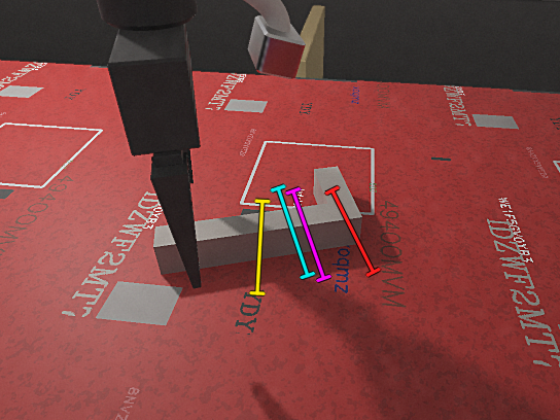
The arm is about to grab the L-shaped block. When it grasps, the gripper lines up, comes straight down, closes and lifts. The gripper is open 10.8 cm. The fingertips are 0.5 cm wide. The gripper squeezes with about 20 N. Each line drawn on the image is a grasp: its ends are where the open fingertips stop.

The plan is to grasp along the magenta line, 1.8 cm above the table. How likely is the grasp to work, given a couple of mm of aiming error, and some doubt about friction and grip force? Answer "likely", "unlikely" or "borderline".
likely
